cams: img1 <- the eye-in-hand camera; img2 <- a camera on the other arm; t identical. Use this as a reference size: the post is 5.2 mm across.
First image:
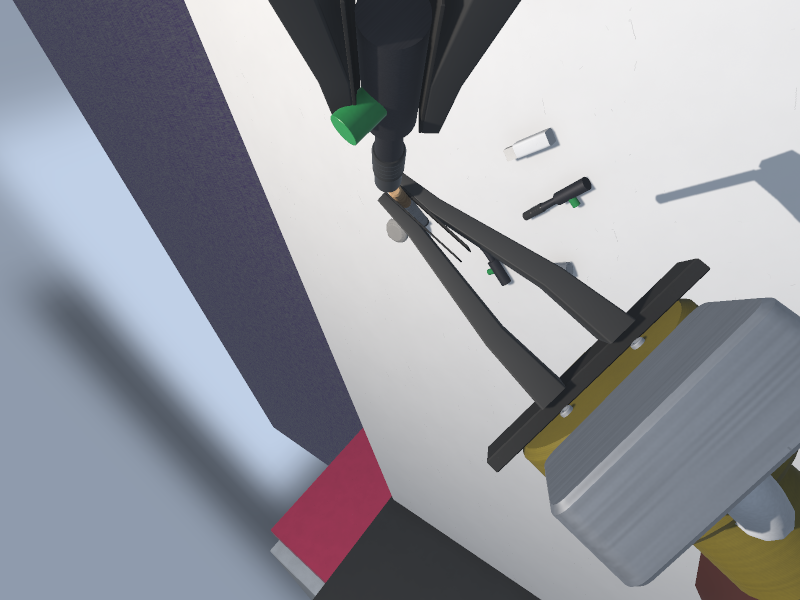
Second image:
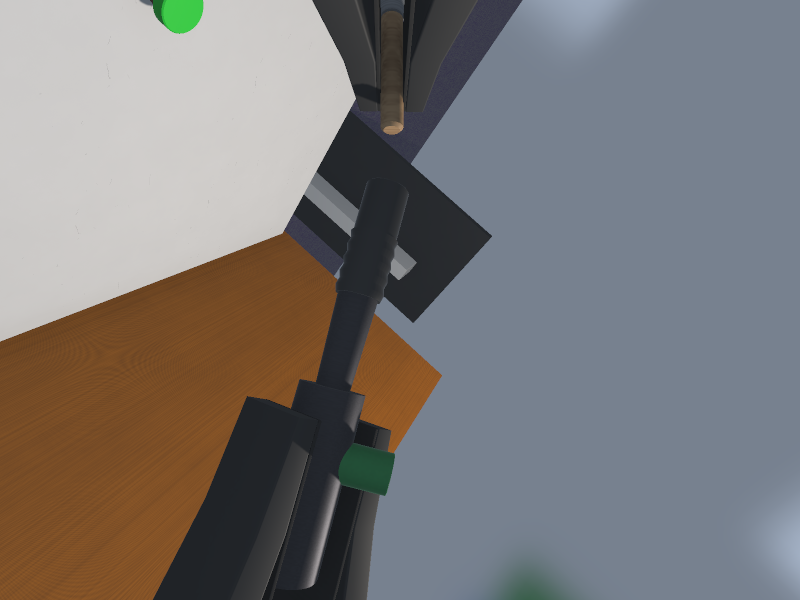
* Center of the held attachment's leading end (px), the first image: (387, 179)
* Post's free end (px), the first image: (394, 190)
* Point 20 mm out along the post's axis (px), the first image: (384, 178)
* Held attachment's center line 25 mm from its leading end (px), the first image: (389, 149)
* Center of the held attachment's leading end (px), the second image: (388, 188)
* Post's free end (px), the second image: (391, 130)
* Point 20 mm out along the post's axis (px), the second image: (391, 216)
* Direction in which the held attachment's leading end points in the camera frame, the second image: [0.25, -0.95, 0.19]
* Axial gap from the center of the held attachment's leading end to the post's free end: 13.3 mm
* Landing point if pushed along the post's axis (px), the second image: (388, 131)
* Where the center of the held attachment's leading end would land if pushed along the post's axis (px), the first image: (394, 187)
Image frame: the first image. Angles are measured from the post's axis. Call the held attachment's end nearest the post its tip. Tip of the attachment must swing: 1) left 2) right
2
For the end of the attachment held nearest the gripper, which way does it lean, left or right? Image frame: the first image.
right
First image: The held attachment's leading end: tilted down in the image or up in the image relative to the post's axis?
Down
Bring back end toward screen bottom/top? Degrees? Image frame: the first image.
Toward screen bottom, 8.6°
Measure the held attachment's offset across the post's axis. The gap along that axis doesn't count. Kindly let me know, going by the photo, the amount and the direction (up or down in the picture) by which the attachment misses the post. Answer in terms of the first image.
Up, 1.1 mm
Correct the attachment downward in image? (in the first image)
Yes
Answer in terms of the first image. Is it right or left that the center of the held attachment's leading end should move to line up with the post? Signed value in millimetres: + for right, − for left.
0.0
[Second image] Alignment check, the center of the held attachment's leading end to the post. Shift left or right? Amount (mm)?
0.8 mm right
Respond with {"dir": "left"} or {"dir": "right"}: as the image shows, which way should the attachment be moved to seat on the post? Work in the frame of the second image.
{"dir": "right"}
